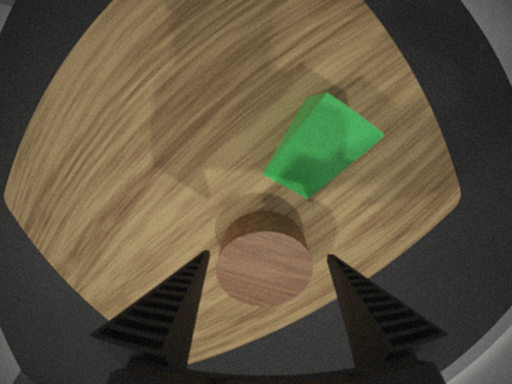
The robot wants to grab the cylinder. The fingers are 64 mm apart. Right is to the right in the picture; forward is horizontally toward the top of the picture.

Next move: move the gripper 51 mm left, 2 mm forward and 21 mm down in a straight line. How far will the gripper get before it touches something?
About 32 mm
